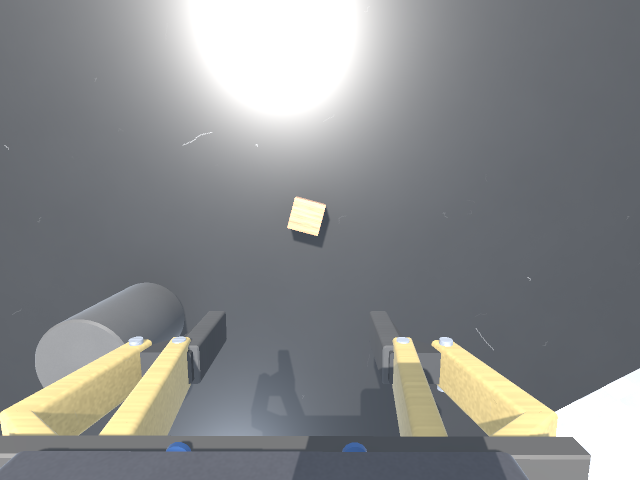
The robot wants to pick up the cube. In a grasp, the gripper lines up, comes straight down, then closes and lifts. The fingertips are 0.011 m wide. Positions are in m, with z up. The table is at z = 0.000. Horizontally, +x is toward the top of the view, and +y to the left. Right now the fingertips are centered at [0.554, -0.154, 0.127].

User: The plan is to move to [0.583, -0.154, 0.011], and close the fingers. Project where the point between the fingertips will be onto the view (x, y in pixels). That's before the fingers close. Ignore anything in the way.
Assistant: [307, 229]

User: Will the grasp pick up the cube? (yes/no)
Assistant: yes

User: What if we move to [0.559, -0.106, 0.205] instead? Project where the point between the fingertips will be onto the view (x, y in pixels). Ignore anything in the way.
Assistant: [67, 432]

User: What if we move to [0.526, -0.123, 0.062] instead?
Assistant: [257, 327]

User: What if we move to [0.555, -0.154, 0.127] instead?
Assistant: [297, 322]

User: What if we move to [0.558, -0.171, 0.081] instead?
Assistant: [331, 287]
